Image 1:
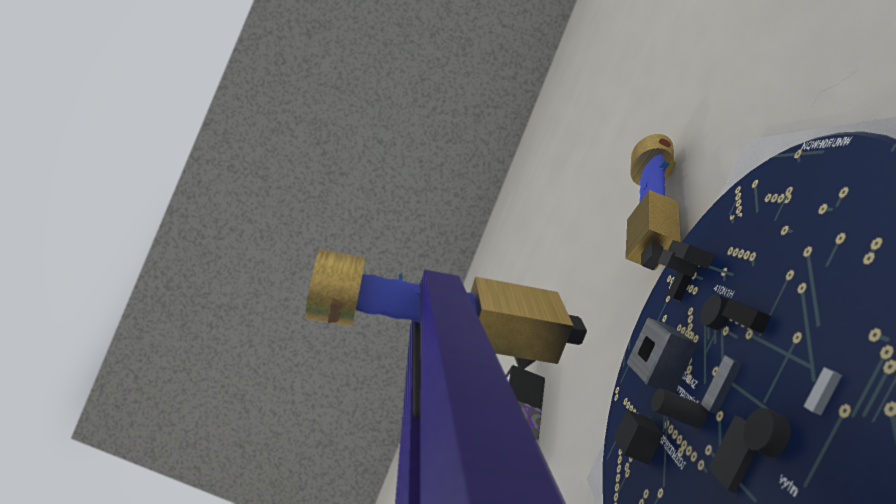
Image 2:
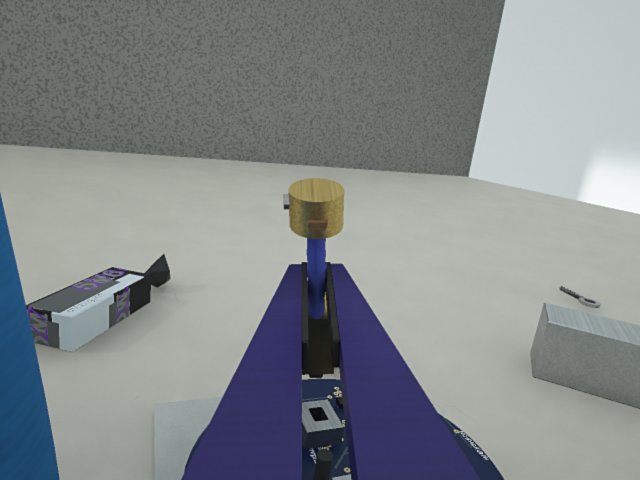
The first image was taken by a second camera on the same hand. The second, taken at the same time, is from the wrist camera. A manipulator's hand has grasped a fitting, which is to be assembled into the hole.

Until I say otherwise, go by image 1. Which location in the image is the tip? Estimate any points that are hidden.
[581, 331]
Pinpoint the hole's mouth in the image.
[646, 348]
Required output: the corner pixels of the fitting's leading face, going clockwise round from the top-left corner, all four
[581, 317], [587, 331], [581, 344], [575, 331]
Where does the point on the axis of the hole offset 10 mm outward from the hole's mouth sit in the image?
[605, 332]
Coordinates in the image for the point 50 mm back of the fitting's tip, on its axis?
[368, 293]
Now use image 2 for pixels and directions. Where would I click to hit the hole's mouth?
[318, 414]
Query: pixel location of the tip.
[315, 371]
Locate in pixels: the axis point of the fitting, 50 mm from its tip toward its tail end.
[316, 231]
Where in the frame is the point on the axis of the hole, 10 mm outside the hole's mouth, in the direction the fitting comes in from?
[322, 387]
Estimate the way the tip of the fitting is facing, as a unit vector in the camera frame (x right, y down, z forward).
[-0.01, 0.89, 0.45]
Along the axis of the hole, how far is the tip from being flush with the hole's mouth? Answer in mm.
15 mm
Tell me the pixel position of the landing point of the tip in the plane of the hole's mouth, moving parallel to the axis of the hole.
[310, 411]
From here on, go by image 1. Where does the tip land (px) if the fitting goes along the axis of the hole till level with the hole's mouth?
[639, 354]
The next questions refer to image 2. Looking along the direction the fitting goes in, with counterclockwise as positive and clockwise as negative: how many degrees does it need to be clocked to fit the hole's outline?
17°
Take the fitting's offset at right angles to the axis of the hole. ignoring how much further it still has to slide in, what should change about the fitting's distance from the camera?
make it closer
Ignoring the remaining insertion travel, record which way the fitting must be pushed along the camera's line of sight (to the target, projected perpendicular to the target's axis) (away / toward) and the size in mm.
Toward, 1 mm
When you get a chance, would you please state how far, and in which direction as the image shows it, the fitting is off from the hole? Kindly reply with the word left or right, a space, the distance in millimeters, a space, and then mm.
left 3 mm
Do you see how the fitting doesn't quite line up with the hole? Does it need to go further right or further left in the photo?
It needs to go further right.
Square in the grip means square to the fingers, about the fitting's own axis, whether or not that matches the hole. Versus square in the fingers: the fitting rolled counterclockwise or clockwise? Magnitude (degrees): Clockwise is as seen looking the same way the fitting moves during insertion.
0°
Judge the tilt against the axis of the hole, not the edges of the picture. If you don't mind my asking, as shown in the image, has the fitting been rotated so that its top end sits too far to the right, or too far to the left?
Its top end sits 6° too far to the left.
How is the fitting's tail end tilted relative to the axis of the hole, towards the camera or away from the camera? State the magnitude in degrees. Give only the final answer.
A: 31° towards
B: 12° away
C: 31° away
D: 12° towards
D
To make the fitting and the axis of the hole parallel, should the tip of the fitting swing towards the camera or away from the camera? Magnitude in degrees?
Towards, 12°
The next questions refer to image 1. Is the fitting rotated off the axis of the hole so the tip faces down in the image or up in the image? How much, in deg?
Up, 11°
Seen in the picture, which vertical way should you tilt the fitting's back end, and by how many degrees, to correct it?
Up, 11°
